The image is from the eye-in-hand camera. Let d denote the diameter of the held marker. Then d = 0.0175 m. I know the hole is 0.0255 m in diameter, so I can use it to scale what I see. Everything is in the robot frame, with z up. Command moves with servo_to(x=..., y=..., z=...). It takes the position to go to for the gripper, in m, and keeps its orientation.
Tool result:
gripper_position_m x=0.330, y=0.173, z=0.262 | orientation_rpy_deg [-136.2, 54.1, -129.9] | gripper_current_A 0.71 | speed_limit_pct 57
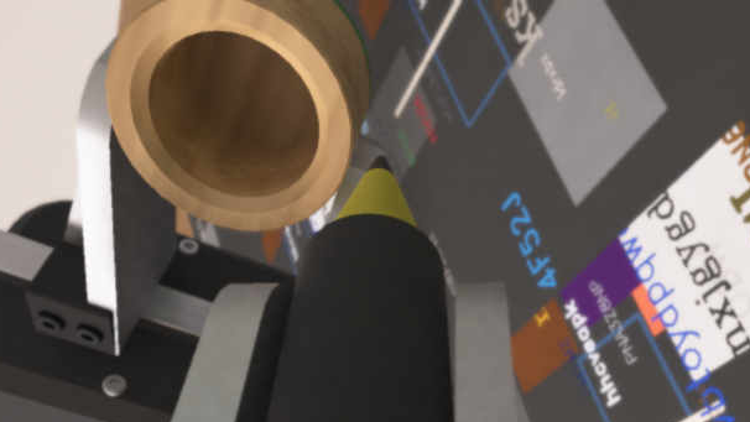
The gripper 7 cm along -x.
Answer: servo_to(x=0.260, y=0.173, z=0.262)
